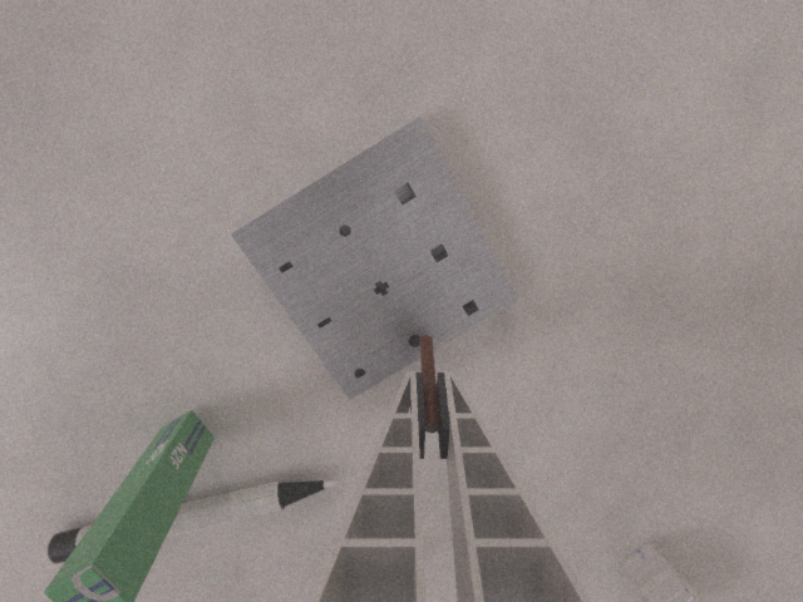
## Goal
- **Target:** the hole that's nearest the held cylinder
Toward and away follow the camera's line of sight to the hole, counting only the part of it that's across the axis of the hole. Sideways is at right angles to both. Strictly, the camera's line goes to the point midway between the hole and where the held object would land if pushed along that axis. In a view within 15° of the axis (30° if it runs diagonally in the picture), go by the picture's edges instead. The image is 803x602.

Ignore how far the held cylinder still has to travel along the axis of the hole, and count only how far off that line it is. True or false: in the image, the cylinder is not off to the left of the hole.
True
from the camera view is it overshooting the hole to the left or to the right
to the right
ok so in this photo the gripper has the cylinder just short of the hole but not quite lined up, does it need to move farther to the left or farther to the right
farther to the left
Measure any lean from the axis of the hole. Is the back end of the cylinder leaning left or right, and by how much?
Left, 12.4°
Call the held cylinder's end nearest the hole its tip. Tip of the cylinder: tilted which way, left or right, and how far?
12.4° to the right
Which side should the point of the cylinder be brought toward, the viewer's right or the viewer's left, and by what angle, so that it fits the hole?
The viewer's left, 12.4°
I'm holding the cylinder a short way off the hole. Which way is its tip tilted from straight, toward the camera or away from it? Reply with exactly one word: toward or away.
toward
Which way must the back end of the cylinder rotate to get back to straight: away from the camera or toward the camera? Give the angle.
Toward the camera, 15.8°
